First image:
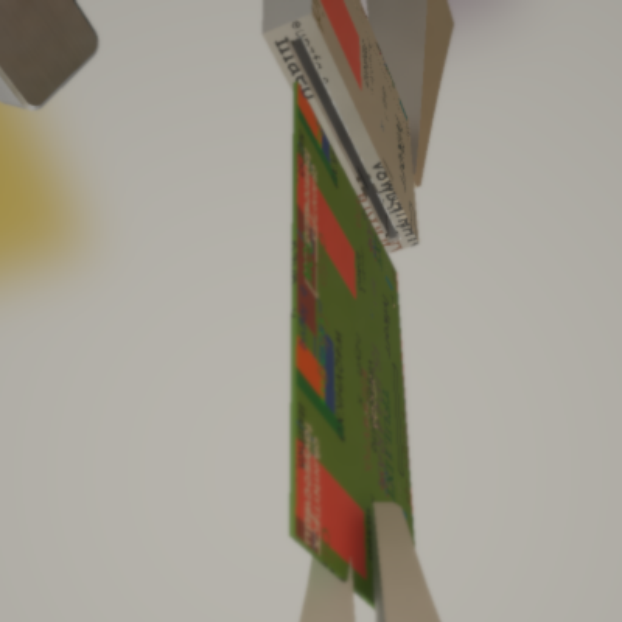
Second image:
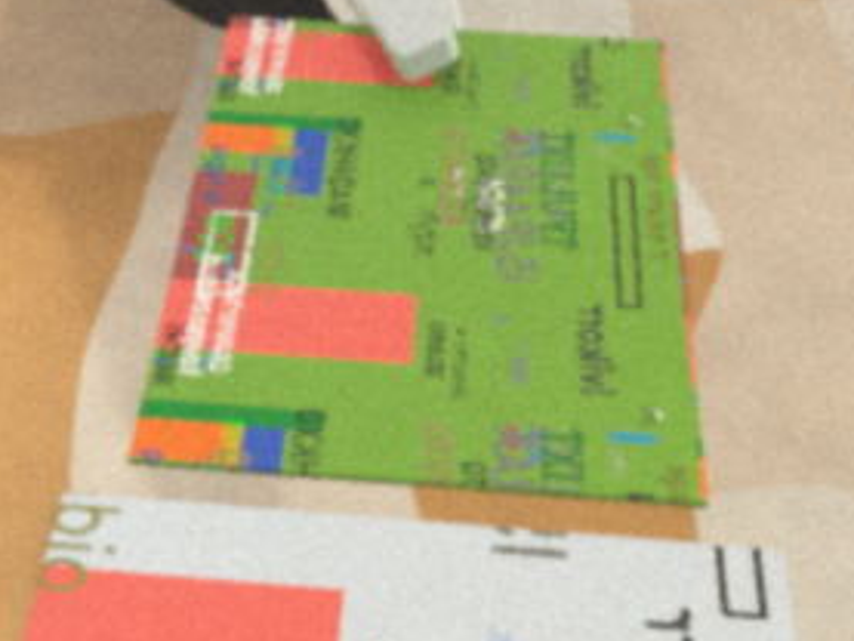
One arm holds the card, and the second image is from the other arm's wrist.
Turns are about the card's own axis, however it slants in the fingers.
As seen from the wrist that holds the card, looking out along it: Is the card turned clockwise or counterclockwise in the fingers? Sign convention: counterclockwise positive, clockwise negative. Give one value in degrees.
26
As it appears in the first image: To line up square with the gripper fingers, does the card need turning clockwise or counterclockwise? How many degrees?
26 degrees clockwise
